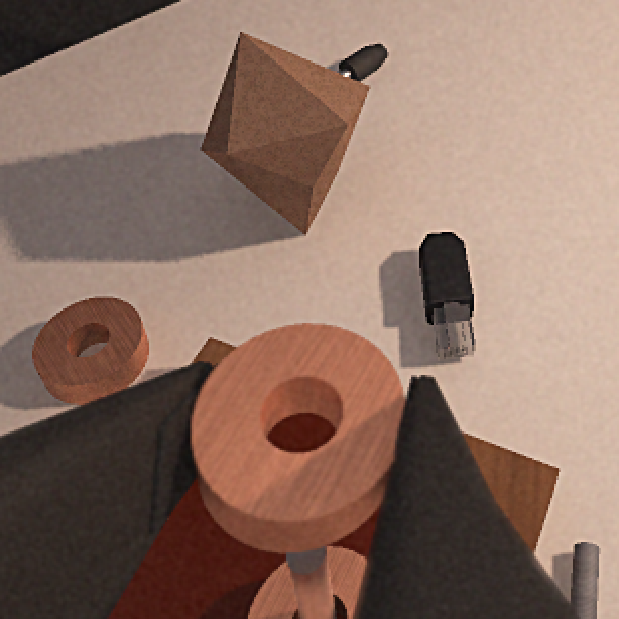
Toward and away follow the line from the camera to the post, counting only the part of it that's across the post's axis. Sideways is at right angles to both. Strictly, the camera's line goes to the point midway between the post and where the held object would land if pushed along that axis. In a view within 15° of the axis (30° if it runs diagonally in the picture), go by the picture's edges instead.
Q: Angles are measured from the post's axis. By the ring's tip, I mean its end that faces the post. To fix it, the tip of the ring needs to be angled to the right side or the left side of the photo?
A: It needs to be angled to the right side.
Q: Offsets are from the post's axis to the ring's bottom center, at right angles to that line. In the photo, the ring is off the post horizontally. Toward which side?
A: The right side
